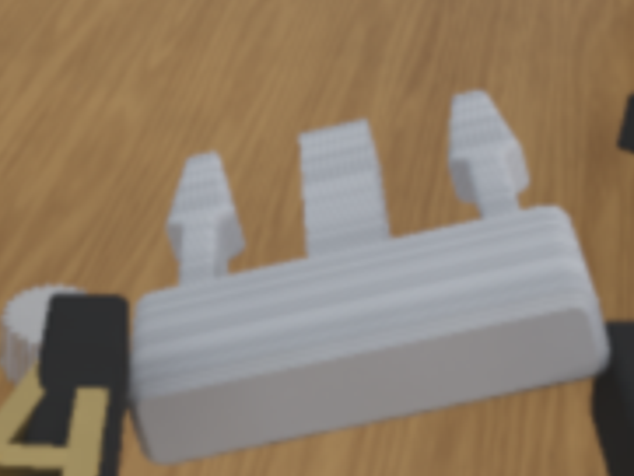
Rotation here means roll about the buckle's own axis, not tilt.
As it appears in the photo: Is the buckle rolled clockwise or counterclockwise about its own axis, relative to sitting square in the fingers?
counterclockwise
